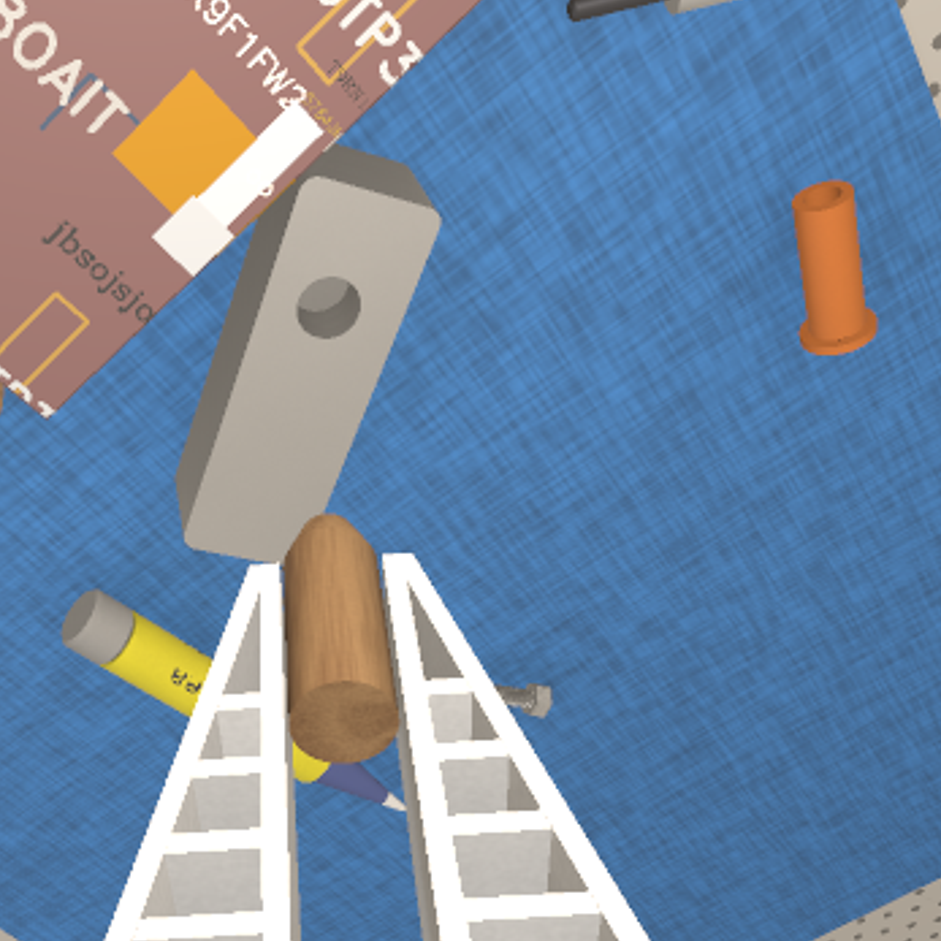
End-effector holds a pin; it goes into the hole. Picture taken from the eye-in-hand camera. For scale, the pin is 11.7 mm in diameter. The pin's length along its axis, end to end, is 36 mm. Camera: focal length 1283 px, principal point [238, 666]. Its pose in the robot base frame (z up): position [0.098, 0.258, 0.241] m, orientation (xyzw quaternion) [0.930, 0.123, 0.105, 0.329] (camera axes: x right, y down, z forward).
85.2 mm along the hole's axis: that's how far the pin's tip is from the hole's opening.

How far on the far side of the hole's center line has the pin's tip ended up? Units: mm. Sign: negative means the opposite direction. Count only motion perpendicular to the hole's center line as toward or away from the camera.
-13

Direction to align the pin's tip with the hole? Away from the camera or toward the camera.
away

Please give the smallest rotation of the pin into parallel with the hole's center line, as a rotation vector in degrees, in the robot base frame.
[-1, 7, 0]

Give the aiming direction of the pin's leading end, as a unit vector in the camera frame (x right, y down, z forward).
[0.00, -0.63, 0.77]

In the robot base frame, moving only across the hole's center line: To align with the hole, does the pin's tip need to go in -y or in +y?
-y

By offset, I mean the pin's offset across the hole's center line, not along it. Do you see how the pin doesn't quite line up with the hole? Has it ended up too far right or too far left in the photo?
It's ended up too far left.

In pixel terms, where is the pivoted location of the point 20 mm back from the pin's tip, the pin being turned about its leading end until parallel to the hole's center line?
[356, 634]

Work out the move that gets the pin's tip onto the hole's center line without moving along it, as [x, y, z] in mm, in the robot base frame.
[17.0, -3.6, 0.0]

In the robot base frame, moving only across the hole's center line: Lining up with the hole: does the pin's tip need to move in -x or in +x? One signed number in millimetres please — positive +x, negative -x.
17

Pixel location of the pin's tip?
[327, 536]

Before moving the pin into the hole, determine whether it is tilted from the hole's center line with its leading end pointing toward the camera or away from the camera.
away

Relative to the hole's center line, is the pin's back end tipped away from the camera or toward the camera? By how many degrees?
3° toward

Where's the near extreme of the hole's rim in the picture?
[319, 279]

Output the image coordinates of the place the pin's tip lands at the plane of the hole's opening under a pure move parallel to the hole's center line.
[246, 267]

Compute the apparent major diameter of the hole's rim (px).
66

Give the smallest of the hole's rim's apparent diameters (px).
59

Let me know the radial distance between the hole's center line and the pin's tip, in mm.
17
